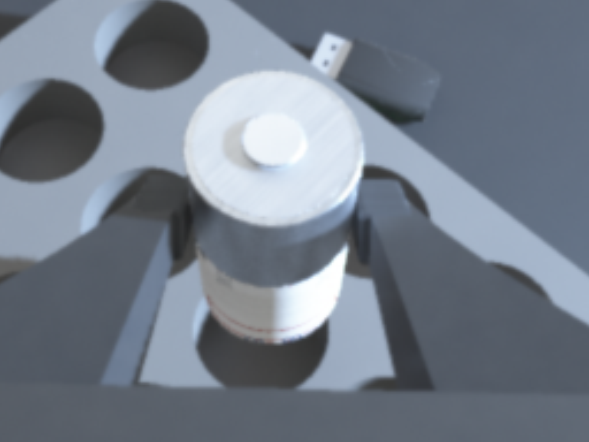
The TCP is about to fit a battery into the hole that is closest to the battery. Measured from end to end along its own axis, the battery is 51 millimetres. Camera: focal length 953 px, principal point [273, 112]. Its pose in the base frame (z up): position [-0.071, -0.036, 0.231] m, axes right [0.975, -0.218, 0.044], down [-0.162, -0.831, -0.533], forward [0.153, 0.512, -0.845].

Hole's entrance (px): [261, 329]
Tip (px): [270, 276]
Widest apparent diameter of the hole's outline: 136 px
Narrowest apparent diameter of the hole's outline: 131 px
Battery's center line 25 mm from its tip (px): [271, 219]
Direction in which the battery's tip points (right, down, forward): [-0.01, 0.53, 0.85]
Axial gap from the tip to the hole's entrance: 25.0 mm
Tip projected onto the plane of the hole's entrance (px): [265, 322]
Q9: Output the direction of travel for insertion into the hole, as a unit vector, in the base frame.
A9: [0.00, 0.00, -1.00]
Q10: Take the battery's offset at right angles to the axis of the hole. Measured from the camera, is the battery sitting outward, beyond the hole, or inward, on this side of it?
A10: Outward
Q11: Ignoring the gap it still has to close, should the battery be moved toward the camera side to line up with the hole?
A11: Yes
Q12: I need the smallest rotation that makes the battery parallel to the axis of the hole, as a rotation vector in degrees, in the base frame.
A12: [0, 2, 0]
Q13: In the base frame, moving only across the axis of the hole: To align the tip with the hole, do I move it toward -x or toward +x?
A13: -x
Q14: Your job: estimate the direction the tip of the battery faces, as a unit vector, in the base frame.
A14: [0.03, 0.00, -1.00]
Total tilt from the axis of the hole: 2°
